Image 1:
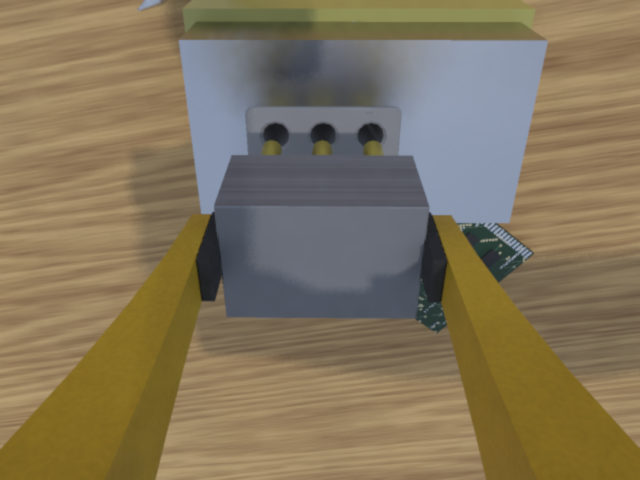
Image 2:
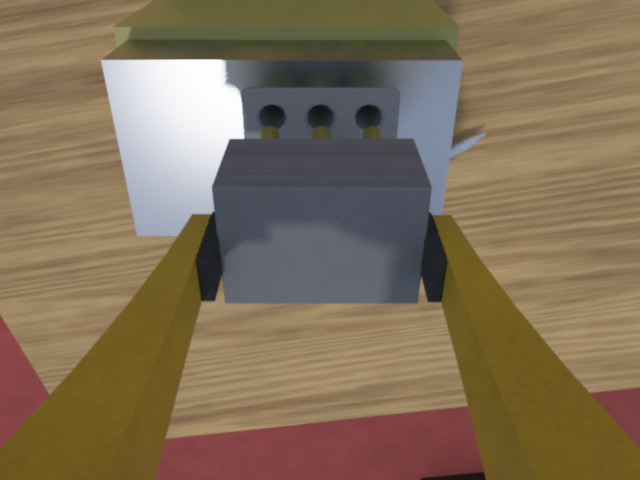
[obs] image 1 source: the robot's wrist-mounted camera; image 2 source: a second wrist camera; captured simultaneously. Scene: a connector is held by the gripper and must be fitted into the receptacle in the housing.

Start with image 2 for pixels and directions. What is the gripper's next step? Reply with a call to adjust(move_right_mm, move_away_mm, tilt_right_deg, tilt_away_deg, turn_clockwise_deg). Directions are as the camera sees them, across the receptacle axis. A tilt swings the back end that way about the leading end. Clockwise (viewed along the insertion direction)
adjust(-0.2, -0.6, 0, 0, 0)
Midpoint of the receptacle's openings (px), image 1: (323, 158)
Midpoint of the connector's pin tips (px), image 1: (322, 172)
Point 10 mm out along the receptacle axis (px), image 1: (323, 175)
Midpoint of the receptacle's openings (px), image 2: (320, 141)
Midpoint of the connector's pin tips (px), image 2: (321, 158)
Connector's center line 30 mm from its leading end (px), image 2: (321, 223)
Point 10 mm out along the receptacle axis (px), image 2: (320, 157)
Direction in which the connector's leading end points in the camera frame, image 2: [0.00, -0.53, 0.85]
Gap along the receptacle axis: 10 mm
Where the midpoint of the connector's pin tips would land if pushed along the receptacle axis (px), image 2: (321, 143)
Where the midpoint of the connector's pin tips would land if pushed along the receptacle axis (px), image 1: (322, 156)
